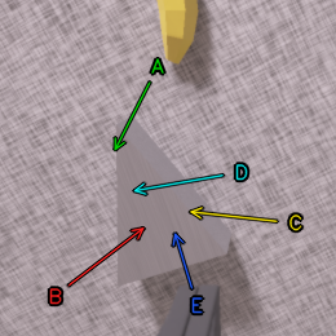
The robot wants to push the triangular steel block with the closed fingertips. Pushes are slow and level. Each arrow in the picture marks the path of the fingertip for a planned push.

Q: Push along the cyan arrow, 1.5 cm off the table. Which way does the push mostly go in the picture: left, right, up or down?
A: left

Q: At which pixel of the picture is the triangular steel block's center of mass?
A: [160, 213]

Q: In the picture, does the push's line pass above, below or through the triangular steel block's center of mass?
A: Above it

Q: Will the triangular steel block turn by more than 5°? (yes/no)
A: yes
